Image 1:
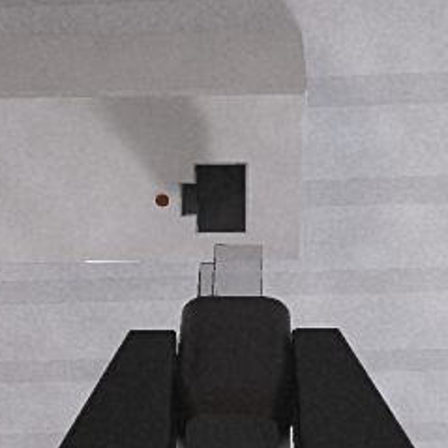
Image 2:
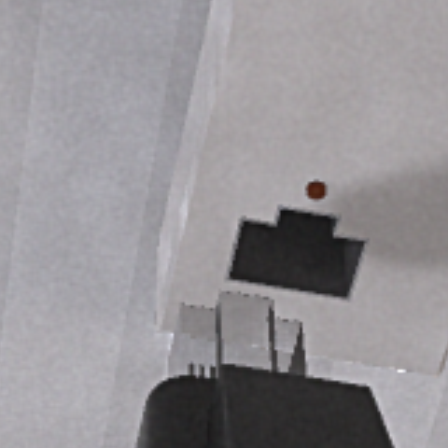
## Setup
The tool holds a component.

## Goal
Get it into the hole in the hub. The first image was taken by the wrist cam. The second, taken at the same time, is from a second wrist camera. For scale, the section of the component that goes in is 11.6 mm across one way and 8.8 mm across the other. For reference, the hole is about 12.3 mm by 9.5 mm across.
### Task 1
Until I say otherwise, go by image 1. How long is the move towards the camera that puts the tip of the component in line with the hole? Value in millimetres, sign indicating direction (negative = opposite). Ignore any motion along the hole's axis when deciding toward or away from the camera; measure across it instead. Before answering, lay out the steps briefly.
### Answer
Image 1: tip at (238,275), hole at (221,199)
Image 2: tip at (234,338), hole at (296,259)
Let g be the gap along the axis, d the offset away from image 1's camera, and s the offset to the right in image 1
s ≈ 2.5 mm
In image 1 it looks 11.0 mm out along the axis: 0.59 g + 0.81 d - 0.01 s = 11.0
In image 2 it looks 7.2 mm out along the axis: 0.6 g - 0.21 d + 0.78 s = 7.2
Solving: g = 10.8 mm, d = 5.8 mm
So: +5.8
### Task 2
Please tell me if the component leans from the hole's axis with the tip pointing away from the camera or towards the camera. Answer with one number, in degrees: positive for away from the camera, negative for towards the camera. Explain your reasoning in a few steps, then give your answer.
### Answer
Tip at (238,275)
30 mm back along its center line: (233,426)
If it were straight, that would be at (241,431)
The difference has a component of 4.4 px towards the camera
At about 5.64 px/mm, that's 4.4 / 5.64 = 0.8 mm
Its back end leans asin(0.8 / 30) = 2° that way, so its tip points away from the camera
So: +2
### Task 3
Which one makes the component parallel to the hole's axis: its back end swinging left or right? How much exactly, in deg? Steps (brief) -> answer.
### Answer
Tip at (238,275)
30 mm back along its center line: (233,426)
If it were straight, that would be at (241,431)
The difference has a component of 8.4 px left
At about 8.14 px/mm, that's 8.4 / 8.14 = 1.0 mm
Its back end leans asin(1.0 / 30) = 2° that way, so its tip points right
So: Right, 2 deg
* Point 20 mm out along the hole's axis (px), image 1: (220,286)
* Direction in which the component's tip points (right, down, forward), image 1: [0.04, -0.59, 0.80]
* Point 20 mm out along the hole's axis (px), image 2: (301,391)
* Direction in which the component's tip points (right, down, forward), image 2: [-0.03, -0.59, 0.81]
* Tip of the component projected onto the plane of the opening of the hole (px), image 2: (234,270)
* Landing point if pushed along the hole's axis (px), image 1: (238,229)
